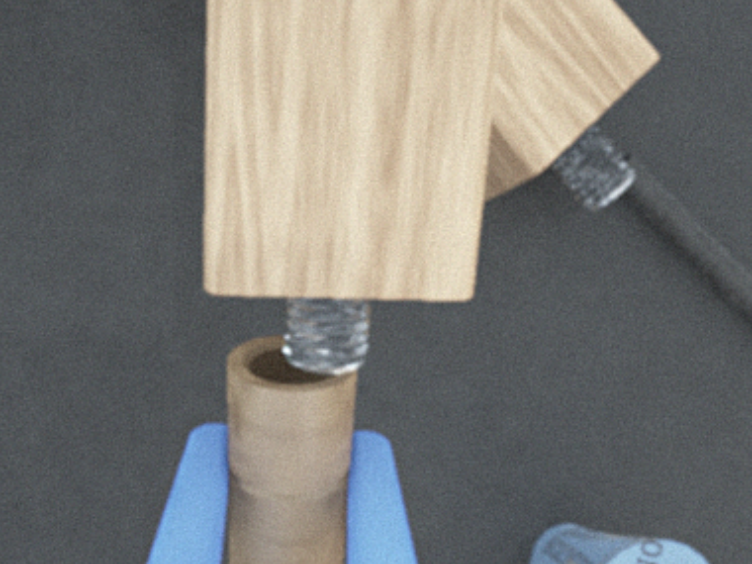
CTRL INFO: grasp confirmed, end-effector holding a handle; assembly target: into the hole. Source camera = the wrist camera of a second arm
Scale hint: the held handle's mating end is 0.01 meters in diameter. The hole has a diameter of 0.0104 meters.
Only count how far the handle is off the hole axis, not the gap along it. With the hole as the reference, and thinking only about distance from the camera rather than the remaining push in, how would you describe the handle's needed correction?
Closer to the camera
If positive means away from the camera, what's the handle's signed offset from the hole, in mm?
+1 mm
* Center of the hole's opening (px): (292, 361)
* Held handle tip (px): (324, 357)
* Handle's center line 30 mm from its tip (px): (339, 87)
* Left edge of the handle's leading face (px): (284, 355)
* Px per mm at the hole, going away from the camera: 3.7
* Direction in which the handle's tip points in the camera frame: [-0.06, 0.86, 0.50]
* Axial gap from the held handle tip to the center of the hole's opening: 0 mm
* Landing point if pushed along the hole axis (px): (324, 359)
